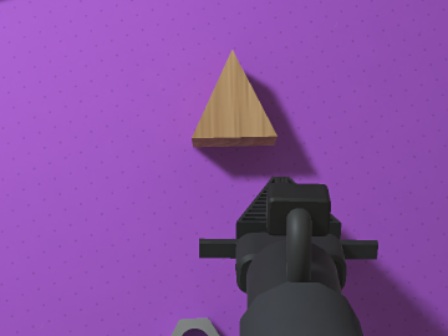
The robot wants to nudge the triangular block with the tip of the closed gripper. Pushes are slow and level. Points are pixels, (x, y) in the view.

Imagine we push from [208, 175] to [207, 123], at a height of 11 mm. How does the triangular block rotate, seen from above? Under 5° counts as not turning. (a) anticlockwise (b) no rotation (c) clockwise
c
